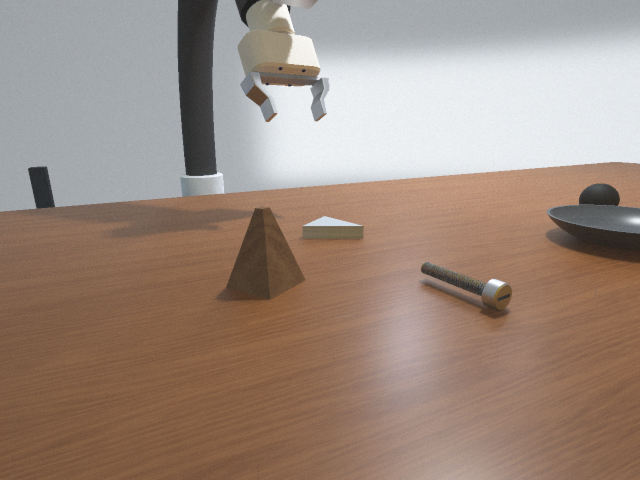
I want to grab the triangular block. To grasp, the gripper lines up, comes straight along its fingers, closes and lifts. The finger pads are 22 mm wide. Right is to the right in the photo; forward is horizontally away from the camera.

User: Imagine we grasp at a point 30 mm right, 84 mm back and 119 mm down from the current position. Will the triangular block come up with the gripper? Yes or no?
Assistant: Yes
